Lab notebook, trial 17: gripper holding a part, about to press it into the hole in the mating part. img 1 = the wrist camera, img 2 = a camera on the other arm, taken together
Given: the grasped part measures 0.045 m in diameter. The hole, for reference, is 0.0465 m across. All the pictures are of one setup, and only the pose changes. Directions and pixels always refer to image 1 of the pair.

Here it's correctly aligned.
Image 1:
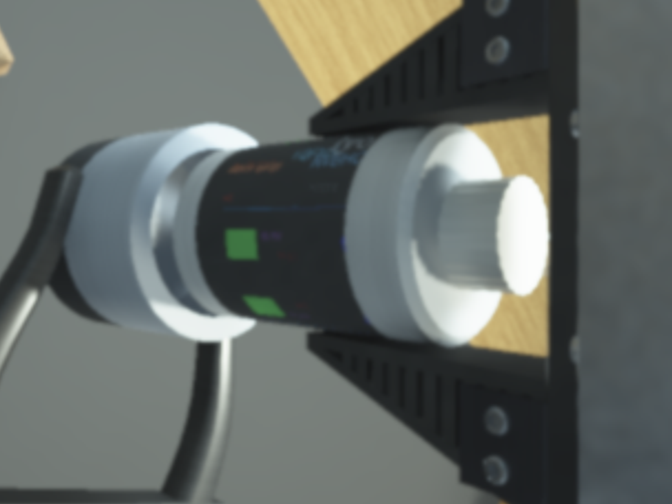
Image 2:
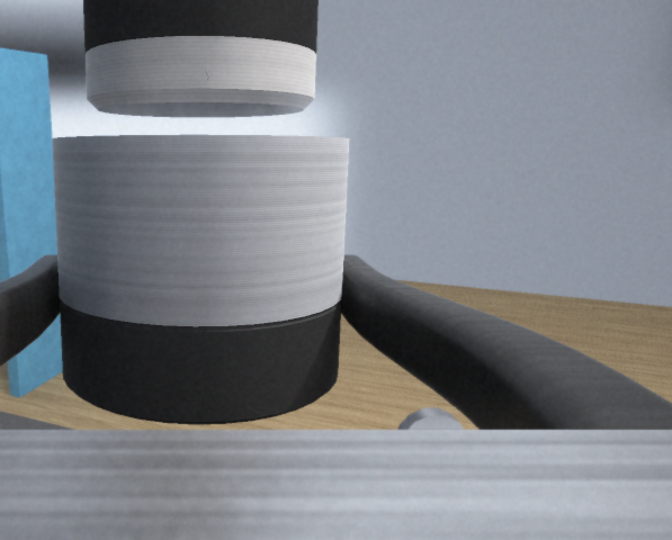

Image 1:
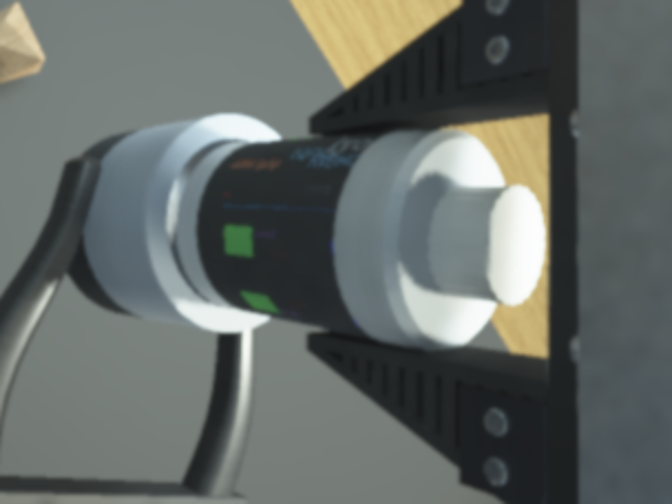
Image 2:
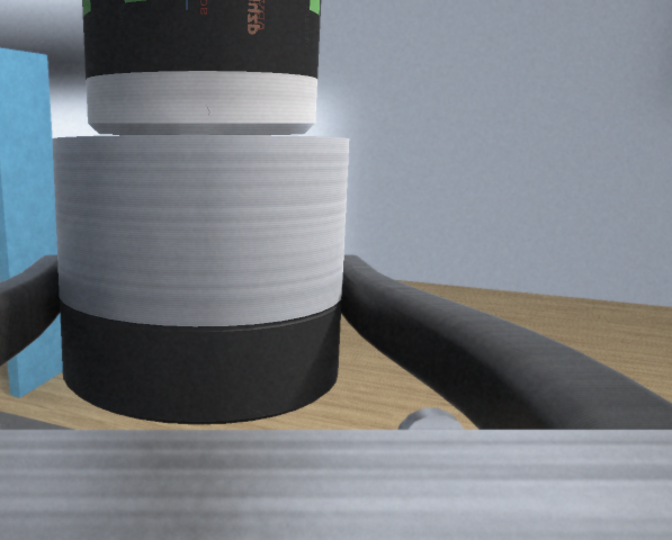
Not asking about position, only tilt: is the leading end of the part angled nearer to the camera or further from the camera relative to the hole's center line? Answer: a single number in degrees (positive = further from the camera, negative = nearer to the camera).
1

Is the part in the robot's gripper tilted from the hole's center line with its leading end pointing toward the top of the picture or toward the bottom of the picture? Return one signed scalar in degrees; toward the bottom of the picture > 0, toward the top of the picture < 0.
-3

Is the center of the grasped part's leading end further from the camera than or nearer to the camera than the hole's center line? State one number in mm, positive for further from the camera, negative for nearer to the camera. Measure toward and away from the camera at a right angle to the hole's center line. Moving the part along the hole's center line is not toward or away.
0.0
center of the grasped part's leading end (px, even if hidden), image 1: [241, 225]
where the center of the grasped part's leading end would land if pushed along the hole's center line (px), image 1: [238, 225]
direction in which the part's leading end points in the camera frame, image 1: [-0.70, -0.04, 0.72]

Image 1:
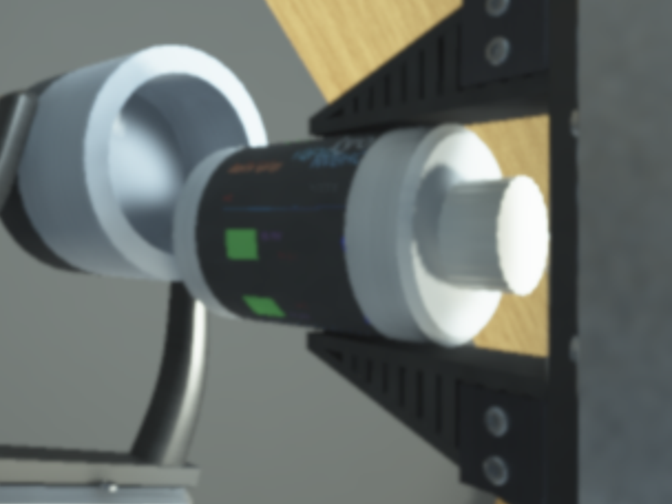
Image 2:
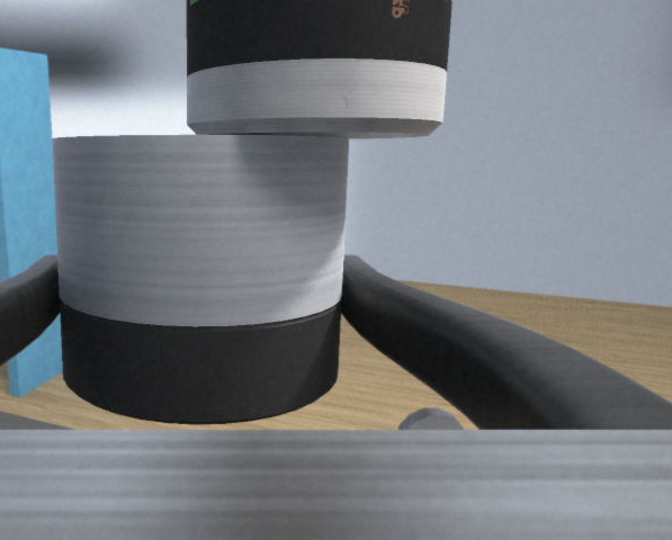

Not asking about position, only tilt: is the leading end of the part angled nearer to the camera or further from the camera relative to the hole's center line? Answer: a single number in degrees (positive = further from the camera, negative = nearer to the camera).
0

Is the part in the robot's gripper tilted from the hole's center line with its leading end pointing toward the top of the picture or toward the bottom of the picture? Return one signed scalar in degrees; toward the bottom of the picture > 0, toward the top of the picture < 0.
0

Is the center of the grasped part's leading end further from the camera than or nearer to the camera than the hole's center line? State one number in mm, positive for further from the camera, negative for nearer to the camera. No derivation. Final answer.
14.7
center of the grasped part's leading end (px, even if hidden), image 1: [234, 232]
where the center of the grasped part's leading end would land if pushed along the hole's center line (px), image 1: [233, 232]
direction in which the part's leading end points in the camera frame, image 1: [-0.74, 0.01, 0.67]
